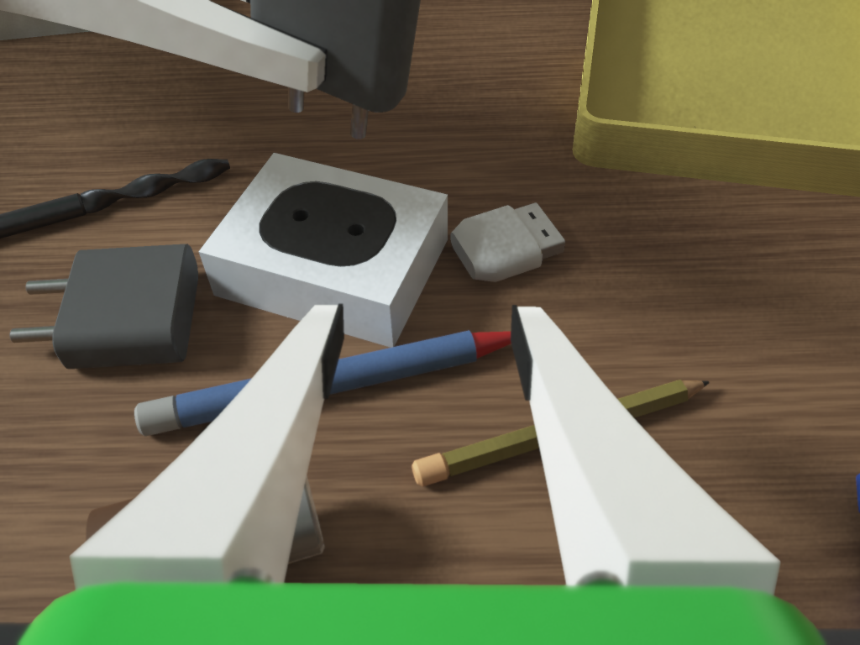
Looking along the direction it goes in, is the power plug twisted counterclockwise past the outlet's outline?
No.

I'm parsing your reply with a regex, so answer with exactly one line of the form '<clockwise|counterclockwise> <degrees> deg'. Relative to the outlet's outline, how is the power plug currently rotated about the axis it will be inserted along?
clockwise 3 deg

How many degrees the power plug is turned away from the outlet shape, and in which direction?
3° clockwise

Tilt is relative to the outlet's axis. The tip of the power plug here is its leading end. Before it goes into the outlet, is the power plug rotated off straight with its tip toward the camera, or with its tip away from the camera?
It's rotated with its tip away from the camera.

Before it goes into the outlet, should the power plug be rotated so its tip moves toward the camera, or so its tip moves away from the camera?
It should be rotated so its tip moves toward the camera.

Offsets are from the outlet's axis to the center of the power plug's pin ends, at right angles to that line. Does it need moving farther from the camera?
Yes.

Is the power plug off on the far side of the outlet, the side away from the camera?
No

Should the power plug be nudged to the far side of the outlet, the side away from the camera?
Yes

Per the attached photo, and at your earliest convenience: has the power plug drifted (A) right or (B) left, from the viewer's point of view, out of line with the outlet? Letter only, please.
A

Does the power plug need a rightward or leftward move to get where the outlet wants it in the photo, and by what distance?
Leftward, 4.1 mm

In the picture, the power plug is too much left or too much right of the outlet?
Too much right

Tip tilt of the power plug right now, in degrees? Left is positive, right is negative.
+9°
